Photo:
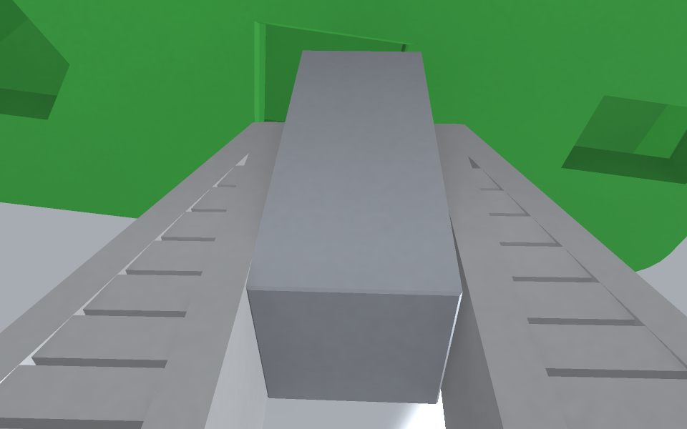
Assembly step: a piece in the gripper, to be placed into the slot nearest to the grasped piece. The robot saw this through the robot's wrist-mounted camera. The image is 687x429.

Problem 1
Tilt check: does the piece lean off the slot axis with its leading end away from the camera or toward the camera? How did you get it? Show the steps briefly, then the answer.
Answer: Leading end at (360, 103)
30 mm back along its center line: (355, 271)
If it were straight, that would be at (352, 292)
The difference has a component of 20.2 px toward the camera
At about 6.43 px/mm, that's 20.2 / 6.43 = 3.1 mm
Its tail end leans asin(3.1 / 30) = 6° that way, so its leading end points away from the camera
Answer: away
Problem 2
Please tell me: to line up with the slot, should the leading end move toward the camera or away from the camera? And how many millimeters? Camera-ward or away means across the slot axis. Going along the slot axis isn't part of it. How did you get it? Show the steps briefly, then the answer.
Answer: Leading end at (360, 103), slot at (326, 99)
Gap along the axis ≈ 6.0 mm
Pushed straight in, it lands at (361, 78)
Its miss has a component of 23.9 px toward the camera
Scale that way ≈ 5.99 px/mm
Offset = 23.9 / 5.99 = 4.0 mm
Answer: 4.0 mm away
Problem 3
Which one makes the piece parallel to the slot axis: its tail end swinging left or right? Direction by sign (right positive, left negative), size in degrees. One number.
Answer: 0
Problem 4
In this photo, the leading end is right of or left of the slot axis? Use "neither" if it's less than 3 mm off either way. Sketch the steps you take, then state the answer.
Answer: Leading end at (360, 103), slot at (326, 99)
Gap along the axis ≈ 6.0 mm
Pushed straight in, it lands at (361, 78)
Its miss has a component of 33.2 px right
Scale that way ≈ 6.98 px/mm
Offset = 33.2 / 6.98 = 4.8 mm
Answer: right
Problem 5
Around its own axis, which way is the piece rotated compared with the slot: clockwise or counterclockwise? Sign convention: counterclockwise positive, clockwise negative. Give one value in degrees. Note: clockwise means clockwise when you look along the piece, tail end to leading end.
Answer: 8
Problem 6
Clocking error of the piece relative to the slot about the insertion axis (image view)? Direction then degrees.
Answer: CCW 8 deg
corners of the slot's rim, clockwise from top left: (258, 25), (408, 47), (381, 159), (258, 143)
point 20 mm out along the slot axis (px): (314, 196)
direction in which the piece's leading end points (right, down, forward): [0.04, -0.66, 0.75]
